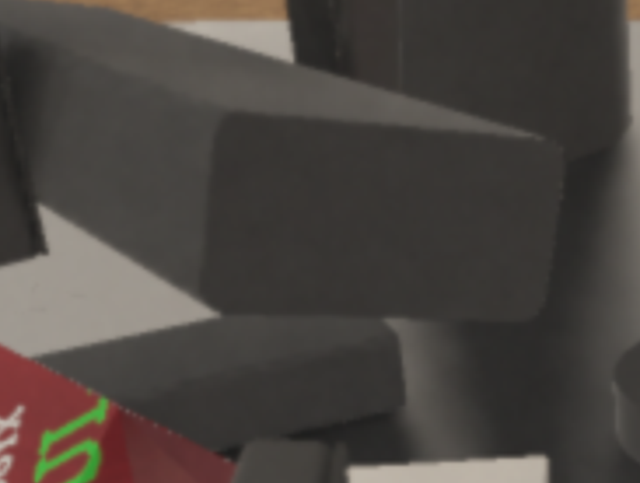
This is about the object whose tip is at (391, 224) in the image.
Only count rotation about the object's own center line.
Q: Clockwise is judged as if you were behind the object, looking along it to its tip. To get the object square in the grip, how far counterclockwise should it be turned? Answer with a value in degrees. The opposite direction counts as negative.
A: -16

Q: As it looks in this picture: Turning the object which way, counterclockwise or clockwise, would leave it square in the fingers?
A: Counterclockwise

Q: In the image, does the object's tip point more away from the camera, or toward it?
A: Toward

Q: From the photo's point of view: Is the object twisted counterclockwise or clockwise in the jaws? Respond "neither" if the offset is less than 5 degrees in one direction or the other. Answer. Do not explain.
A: Clockwise
